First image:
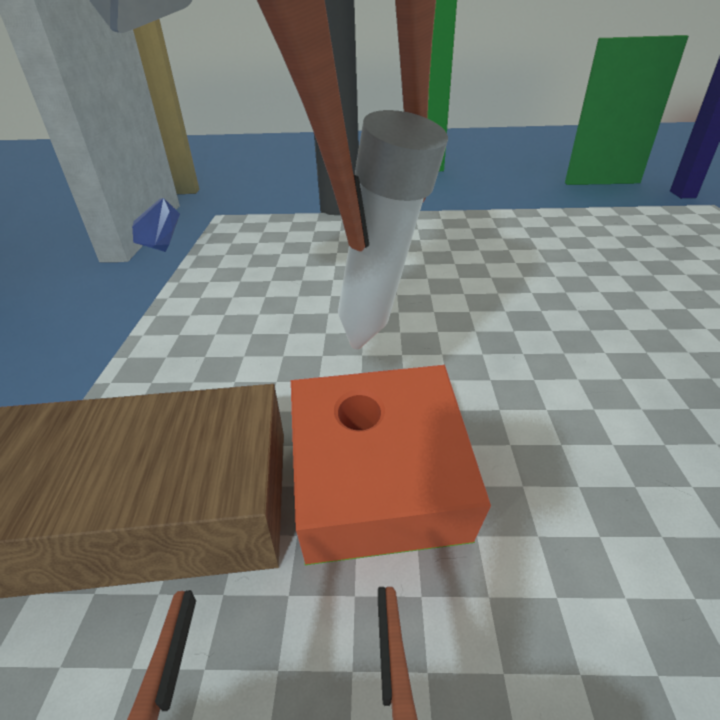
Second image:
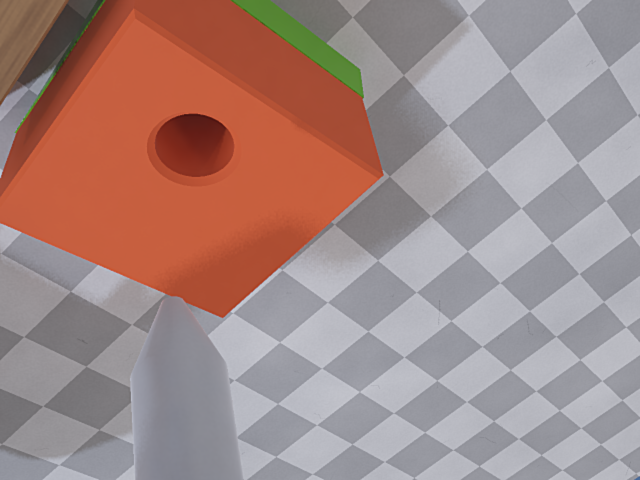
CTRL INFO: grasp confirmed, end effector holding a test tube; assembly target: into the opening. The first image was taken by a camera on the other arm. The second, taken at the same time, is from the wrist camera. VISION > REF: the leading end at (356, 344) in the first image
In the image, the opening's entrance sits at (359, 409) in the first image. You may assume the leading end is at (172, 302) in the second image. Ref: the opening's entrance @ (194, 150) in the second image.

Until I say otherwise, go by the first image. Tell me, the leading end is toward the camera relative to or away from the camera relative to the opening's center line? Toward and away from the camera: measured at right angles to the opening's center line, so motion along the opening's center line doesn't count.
Toward

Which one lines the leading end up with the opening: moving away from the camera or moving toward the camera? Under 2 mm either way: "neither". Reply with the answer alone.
Away

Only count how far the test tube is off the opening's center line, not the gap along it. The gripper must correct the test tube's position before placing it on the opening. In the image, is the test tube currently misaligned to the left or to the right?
To the left

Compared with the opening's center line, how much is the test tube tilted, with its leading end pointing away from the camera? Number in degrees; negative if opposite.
+1
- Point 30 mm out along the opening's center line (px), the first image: (358, 361)
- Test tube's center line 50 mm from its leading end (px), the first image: (386, 213)
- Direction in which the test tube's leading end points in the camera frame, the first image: [-0.16, 0.65, 0.74]
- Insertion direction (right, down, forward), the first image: [0.01, 0.66, 0.75]
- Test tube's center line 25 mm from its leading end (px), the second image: (185, 433)
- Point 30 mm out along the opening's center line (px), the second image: (191, 245)
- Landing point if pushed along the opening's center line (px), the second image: (181, 158)
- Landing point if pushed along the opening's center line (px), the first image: (357, 417)

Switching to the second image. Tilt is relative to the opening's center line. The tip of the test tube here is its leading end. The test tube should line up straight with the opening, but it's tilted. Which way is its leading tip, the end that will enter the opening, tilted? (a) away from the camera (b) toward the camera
b
